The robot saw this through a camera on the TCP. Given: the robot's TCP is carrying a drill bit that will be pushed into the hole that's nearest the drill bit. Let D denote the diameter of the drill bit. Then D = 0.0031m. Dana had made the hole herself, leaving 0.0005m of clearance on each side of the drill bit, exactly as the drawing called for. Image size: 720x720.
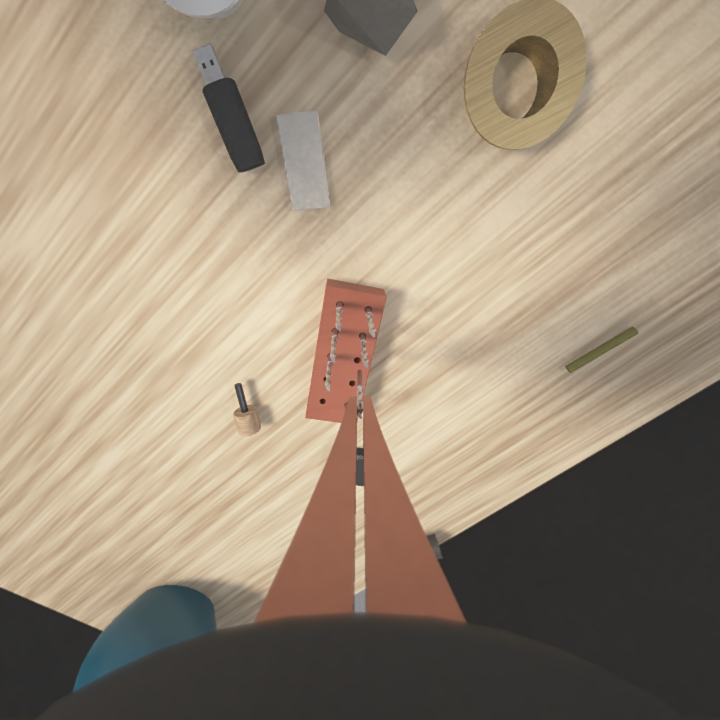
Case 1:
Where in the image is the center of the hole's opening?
(357, 360)
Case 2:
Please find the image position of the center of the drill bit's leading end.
(359, 371)
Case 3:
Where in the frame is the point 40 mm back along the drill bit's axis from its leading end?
(359, 407)
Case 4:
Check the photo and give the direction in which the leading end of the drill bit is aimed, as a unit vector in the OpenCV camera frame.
[0.00, -0.34, 0.94]
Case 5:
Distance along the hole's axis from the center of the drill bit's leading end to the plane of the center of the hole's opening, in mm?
11 mm
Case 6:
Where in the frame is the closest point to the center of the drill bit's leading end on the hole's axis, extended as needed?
(357, 369)
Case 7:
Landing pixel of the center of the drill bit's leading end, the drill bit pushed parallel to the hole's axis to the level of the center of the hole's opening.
(359, 363)
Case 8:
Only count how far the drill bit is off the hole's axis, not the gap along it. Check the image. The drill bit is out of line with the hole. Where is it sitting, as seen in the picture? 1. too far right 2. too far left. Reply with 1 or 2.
1
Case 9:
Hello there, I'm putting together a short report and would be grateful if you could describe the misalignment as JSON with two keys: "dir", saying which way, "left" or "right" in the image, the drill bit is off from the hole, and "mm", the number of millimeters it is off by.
{"dir": "right", "mm": 1}
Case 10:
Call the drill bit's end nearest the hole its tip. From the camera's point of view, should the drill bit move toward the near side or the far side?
Toward the near side.
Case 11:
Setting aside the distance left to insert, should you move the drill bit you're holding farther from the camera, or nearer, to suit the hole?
Nearer
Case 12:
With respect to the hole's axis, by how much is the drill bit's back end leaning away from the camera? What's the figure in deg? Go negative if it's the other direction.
-6
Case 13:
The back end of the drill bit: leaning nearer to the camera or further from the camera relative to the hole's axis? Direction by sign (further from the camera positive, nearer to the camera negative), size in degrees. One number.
-6
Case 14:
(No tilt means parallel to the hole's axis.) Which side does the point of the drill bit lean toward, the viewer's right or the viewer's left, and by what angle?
The viewer's right, 2°
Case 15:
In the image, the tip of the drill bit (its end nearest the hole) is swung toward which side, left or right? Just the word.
right
